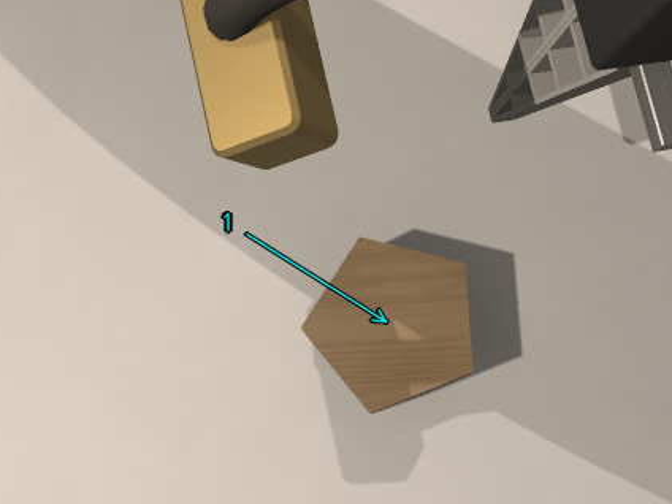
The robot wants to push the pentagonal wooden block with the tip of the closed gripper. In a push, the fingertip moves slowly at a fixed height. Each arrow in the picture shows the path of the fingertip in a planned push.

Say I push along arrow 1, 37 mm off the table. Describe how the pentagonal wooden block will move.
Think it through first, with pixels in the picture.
The push goes from [246, 234] to [385, 321].
In the picture, it goes mostly right.
The center of mass is at [394, 326].
The push's line passes through the center of mass.
Pushing right, through the center of mass, slides it with almost no turn.
Answer: It slides along with almost no turn.
